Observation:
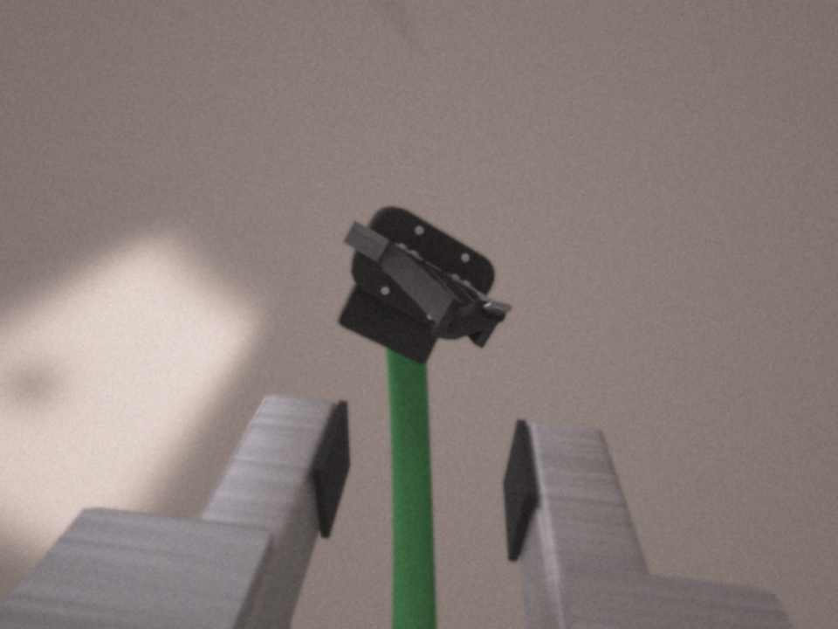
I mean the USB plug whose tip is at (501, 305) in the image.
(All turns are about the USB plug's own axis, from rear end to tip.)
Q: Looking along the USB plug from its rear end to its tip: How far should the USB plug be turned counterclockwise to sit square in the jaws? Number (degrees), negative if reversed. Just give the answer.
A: 16
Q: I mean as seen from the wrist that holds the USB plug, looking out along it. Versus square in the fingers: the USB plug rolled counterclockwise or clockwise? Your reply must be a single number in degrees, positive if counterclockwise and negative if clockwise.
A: -16
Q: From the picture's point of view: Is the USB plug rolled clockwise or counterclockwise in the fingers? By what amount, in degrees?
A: counterclockwise, 16 degrees
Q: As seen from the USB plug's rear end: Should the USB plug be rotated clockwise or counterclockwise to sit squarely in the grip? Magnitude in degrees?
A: counterclockwise, 16 degrees
